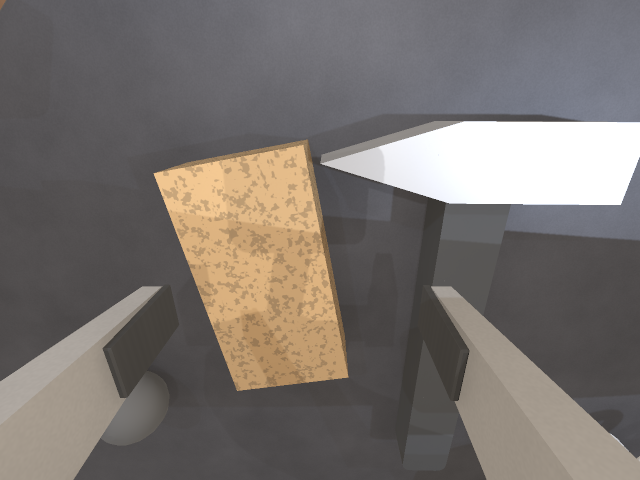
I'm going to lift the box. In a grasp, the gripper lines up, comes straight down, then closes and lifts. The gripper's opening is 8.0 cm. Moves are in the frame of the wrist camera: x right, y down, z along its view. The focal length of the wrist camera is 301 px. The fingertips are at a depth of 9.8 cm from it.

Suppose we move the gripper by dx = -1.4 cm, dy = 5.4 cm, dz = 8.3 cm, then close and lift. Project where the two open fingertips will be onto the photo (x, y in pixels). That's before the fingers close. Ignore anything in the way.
[217, 364] and [350, 365]

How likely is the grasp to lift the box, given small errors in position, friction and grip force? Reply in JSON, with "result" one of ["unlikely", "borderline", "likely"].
{"result": "unlikely"}
